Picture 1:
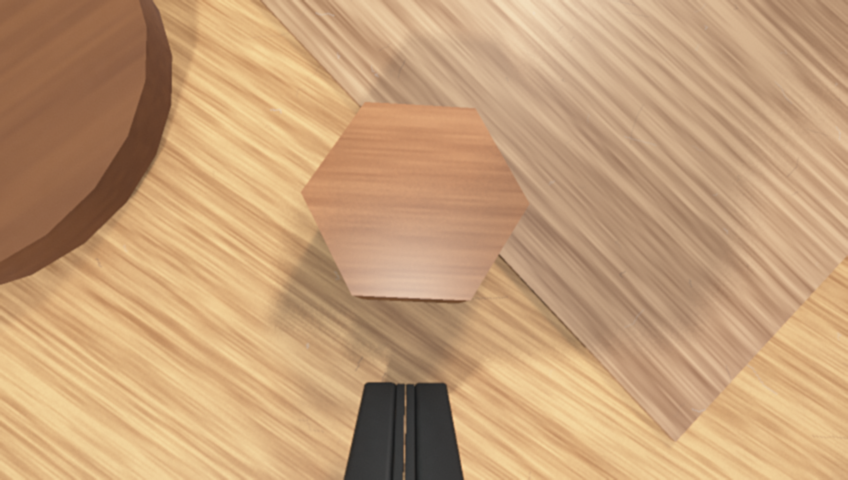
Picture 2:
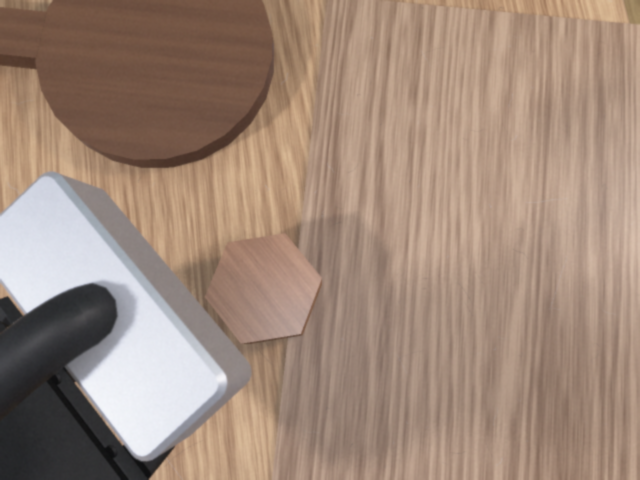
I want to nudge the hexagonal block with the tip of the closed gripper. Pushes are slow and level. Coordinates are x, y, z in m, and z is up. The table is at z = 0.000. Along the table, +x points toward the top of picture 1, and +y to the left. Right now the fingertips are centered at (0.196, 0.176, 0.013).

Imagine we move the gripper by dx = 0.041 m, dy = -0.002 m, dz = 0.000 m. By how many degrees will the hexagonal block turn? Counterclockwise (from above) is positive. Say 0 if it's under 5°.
0
